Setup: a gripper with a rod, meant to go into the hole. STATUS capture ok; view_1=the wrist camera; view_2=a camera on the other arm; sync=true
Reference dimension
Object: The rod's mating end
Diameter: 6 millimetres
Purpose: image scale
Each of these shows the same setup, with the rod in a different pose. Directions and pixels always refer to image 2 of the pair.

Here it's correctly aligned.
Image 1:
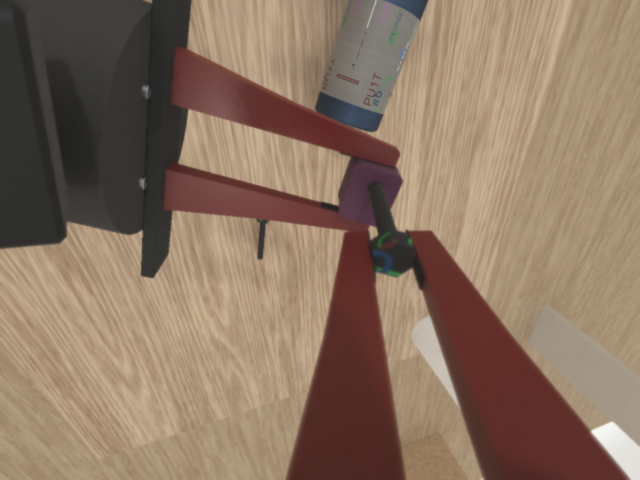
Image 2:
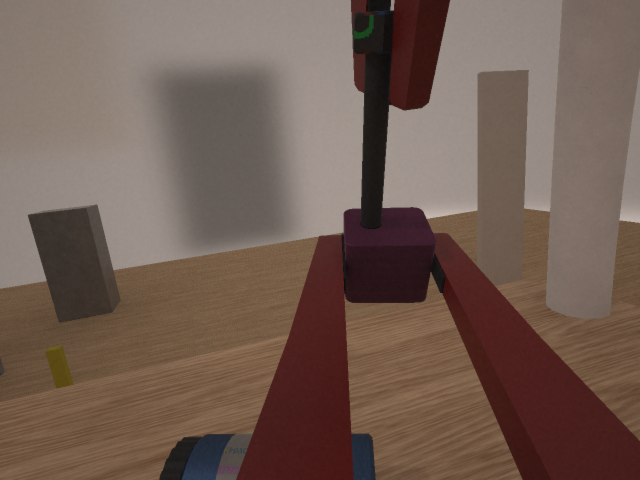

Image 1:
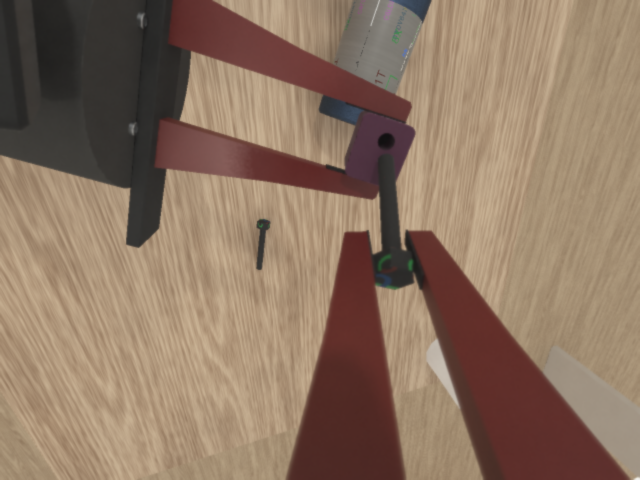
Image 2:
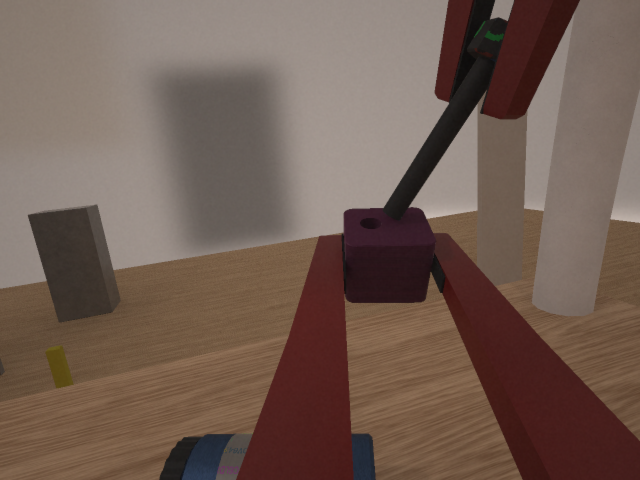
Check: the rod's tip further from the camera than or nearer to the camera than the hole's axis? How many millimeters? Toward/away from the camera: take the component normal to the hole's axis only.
further, 2.9 mm
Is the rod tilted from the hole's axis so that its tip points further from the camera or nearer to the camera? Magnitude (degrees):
nearer, 12.2°
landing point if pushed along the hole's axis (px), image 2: (391, 219)
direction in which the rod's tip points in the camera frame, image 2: [-0.44, 0.80, 0.41]
